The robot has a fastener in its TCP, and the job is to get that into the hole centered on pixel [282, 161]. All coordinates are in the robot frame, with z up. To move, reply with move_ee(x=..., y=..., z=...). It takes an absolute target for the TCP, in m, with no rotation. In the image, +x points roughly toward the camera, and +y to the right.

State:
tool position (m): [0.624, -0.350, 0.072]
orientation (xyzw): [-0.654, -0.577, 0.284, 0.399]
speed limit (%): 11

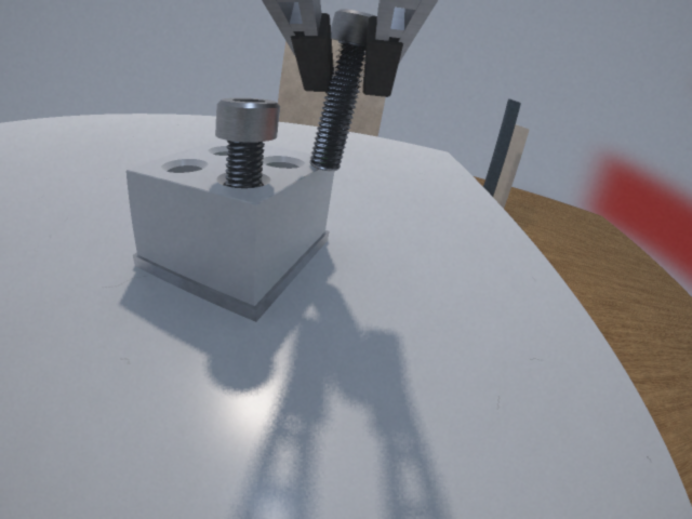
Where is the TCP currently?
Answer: [0.624, -0.350, 0.072]
